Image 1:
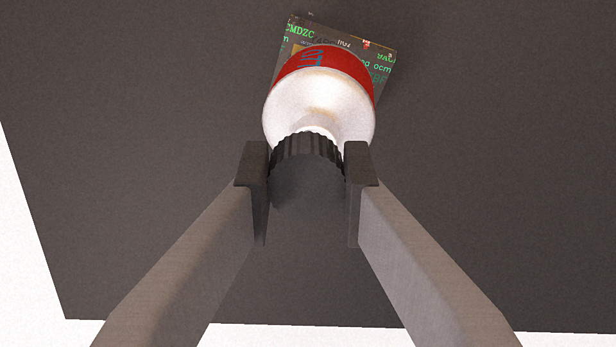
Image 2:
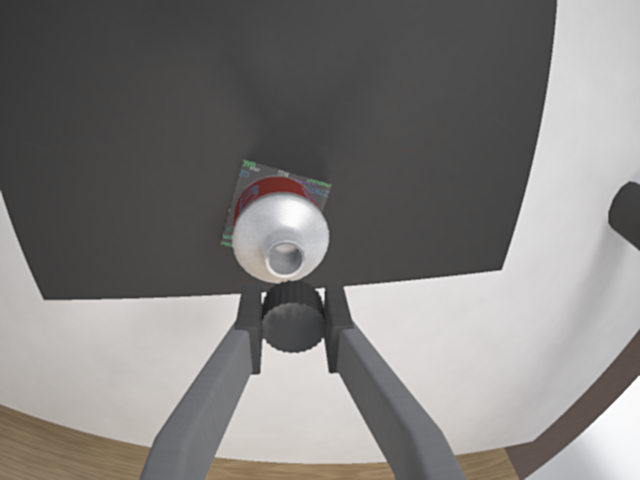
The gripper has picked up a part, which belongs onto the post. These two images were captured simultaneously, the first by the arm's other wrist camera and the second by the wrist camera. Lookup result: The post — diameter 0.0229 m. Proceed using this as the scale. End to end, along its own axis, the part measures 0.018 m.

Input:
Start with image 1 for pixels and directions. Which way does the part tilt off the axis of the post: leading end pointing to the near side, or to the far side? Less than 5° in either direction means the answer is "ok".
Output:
ok
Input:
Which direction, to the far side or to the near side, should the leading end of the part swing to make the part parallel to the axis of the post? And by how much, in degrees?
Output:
2° to the near side
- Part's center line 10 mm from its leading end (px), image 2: [293, 318]
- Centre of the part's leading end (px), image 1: [306, 164]
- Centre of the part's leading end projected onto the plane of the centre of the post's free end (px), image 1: [313, 130]
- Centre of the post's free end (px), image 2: [285, 260]
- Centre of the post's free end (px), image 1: [313, 147]
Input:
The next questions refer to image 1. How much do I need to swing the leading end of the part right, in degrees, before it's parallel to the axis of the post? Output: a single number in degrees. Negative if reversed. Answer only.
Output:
6
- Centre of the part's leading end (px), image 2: [292, 305]
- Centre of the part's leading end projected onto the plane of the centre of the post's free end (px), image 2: [285, 274]
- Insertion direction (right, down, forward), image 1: [0.11, -0.52, 0.85]
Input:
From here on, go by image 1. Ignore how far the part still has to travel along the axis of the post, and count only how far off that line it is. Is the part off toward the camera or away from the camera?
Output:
toward the camera
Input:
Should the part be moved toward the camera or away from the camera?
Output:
away from the camera
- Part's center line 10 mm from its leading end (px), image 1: [306, 177]
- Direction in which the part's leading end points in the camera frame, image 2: [-0.08, -0.43, 0.90]
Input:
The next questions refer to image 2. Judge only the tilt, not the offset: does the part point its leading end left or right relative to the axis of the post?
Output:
Right
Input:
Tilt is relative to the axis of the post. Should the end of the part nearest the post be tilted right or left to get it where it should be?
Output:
left
